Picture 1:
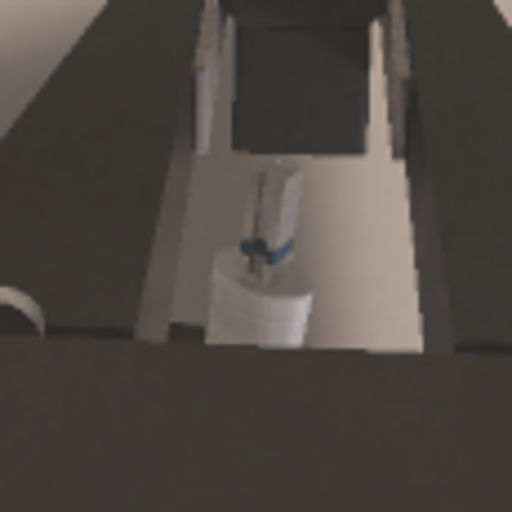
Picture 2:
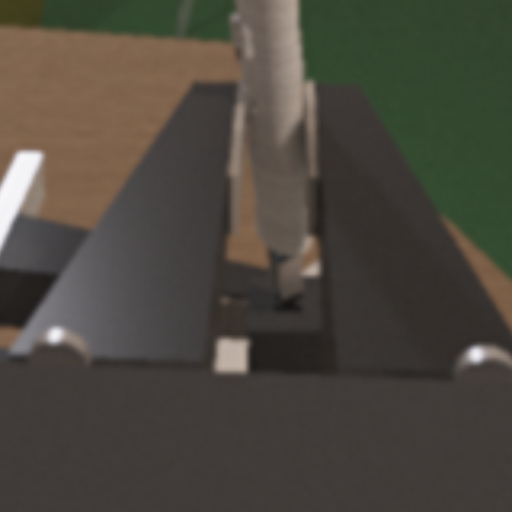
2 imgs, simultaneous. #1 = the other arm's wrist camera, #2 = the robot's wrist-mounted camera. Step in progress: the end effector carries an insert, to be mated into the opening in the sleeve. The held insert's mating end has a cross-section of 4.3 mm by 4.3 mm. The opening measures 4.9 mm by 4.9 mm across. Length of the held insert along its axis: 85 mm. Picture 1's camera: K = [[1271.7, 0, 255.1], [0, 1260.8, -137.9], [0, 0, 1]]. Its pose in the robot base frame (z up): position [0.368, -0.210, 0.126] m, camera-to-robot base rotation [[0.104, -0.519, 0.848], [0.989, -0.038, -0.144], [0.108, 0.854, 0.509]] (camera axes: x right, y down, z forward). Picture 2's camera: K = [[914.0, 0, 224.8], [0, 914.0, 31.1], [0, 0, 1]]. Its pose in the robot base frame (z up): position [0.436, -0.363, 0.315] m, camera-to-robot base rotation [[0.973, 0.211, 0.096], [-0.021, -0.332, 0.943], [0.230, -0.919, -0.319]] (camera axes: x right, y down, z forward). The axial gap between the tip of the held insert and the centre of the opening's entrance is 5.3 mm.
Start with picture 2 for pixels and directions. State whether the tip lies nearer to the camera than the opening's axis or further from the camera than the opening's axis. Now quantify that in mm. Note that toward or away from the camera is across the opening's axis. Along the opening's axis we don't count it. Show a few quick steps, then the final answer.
Picture 2: tip at (286, 287), opening at (288, 302)
Picture 1: tip at (277, 168), opening at (300, 125)
Let g be the gap along the axis, d the offset away from picture 2's camera, and s the offset to the right in picture 2
s ≈ -0.1 mm
In picture 2 it looks 2.4 mm out along the axis: 0.75 g + 0.66 d = 2.4
In picture 1 it looks -2.3 mm across the axis (right is positive): 1.0 d + 0.04 s = -2.3
Solving: g = 5.2 mm, d = -2.3 mm
Answer: 2.3 mm nearer
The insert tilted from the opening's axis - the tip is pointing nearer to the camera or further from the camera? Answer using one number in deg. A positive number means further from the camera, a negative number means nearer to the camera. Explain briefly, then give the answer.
If it were straight, the insert would be seen about 50° from end-on
It's seen about 44° from end-on
Its tail end leans 50 - 44 = 6° nearer to the camera, so its tip points further from the camera
Answer: 6
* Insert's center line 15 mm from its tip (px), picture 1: (261, 287)
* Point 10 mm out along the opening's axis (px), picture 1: (298, 207)
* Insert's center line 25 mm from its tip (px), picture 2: (278, 174)
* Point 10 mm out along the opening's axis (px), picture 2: (285, 256)
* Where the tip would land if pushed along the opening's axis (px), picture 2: (288, 311)
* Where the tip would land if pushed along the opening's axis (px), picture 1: (278, 124)
